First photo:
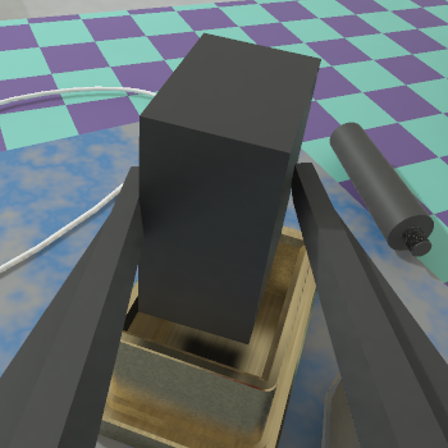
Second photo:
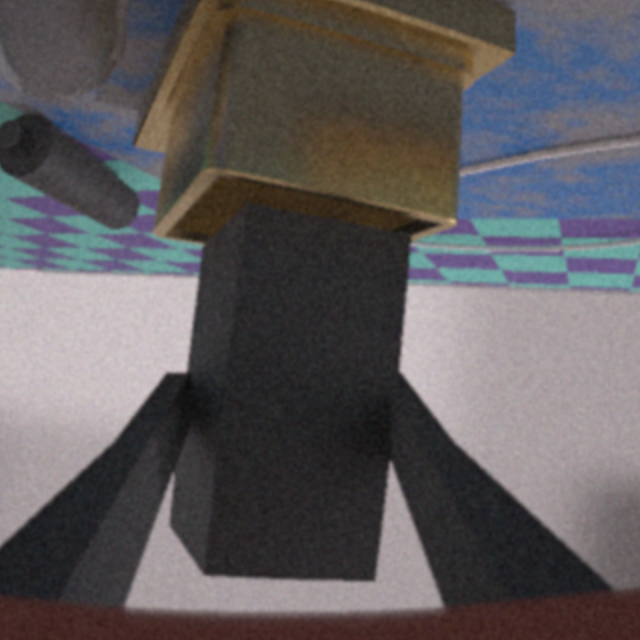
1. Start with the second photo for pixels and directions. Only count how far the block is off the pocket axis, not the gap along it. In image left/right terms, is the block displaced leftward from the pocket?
No
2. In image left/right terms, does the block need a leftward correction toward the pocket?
Yes
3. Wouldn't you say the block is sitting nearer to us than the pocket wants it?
No
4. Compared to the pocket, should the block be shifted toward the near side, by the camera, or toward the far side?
Toward the near side, 3.1 mm.
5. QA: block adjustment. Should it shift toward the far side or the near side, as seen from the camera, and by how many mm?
Near side, 3.1 mm
